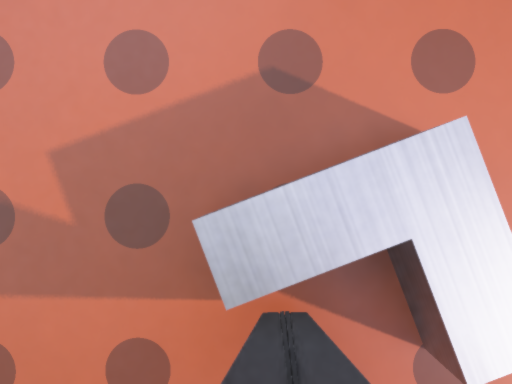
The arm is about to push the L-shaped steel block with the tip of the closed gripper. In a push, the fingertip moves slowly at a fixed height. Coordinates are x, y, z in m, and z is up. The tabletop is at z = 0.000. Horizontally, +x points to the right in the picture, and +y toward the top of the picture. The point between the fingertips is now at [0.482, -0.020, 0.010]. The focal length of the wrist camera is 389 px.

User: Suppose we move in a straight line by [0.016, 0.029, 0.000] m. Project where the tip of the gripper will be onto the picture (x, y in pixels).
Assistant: [334, 229]

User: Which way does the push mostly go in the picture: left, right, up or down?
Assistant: up

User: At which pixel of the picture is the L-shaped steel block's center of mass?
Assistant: [379, 236]

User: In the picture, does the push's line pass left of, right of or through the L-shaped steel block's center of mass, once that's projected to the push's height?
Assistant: Left of it

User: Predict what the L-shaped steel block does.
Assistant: It slides, and turns clockwise by about 15° (seen from above).

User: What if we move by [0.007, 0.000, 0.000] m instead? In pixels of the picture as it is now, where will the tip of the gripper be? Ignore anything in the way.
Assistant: [304, 317]
